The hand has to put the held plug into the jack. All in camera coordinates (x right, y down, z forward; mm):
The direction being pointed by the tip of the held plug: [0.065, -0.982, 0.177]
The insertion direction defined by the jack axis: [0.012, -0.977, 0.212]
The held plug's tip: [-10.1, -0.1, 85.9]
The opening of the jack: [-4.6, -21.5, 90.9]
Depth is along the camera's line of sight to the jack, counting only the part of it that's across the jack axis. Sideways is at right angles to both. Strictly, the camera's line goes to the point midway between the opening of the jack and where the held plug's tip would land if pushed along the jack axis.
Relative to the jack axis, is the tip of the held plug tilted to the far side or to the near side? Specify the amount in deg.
near side, 2 degrees

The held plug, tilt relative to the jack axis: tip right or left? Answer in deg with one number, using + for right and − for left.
3

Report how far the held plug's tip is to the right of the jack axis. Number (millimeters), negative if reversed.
-5
